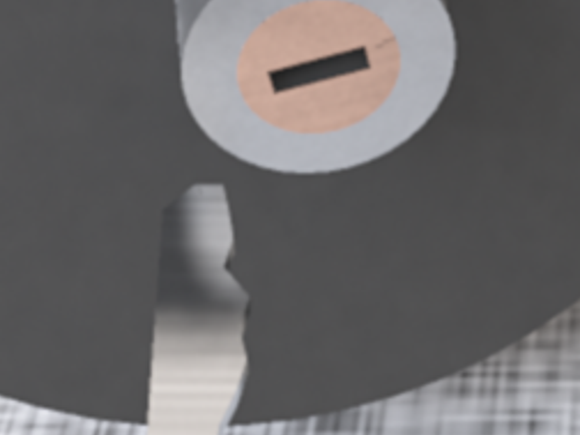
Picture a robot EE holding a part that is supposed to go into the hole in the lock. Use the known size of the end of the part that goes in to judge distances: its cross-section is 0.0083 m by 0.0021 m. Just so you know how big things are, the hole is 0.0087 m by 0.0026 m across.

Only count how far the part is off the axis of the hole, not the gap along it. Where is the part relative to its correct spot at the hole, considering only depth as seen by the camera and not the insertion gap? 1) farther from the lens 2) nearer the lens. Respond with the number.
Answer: 1
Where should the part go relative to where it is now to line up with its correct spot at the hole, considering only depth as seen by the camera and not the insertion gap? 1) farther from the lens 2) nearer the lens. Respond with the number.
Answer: 2
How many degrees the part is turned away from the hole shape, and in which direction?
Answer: 14° clockwise
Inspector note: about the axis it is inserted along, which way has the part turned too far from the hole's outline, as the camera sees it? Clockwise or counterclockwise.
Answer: clockwise
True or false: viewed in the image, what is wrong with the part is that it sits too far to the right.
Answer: False
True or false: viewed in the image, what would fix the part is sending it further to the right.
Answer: True
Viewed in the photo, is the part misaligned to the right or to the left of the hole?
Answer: Left
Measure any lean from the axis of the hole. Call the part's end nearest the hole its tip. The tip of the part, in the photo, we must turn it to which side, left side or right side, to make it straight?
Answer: left
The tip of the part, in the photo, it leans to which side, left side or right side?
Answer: right
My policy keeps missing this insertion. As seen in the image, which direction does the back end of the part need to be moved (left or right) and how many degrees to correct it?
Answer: Right, 6 degrees
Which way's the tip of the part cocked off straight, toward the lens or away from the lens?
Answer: Toward
